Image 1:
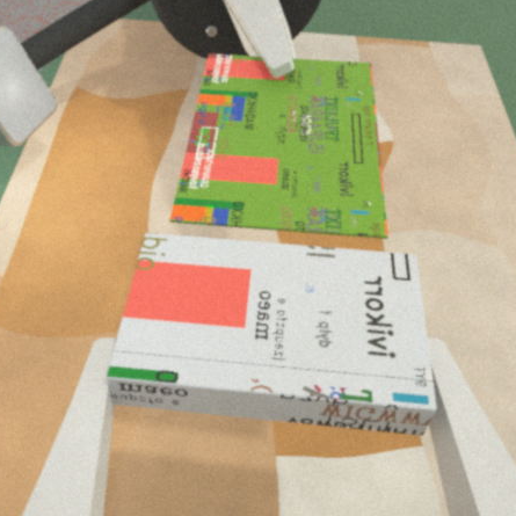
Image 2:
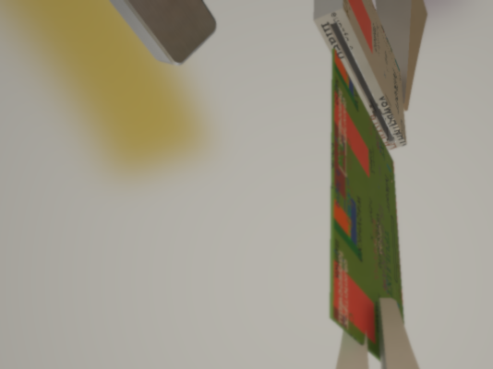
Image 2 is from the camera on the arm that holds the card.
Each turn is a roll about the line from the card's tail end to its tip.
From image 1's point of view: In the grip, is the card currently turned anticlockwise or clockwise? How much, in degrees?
26 degrees clockwise
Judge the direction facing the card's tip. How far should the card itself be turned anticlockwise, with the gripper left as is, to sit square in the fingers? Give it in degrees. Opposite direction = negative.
+26
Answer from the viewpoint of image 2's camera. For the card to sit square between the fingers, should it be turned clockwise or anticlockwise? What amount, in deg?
26 degrees clockwise
